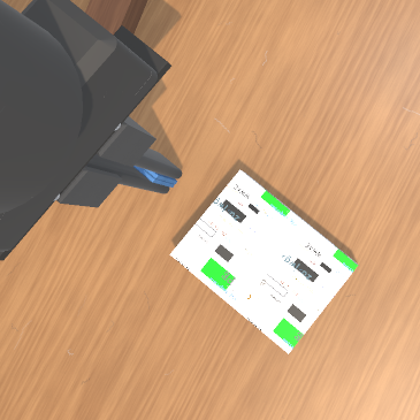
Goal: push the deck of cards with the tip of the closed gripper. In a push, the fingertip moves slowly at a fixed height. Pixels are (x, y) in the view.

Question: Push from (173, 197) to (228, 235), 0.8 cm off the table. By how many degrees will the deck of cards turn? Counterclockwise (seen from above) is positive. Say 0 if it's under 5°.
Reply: 0

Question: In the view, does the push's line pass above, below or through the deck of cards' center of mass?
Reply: Through it

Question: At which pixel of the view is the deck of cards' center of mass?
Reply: (266, 259)

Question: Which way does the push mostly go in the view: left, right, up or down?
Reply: right
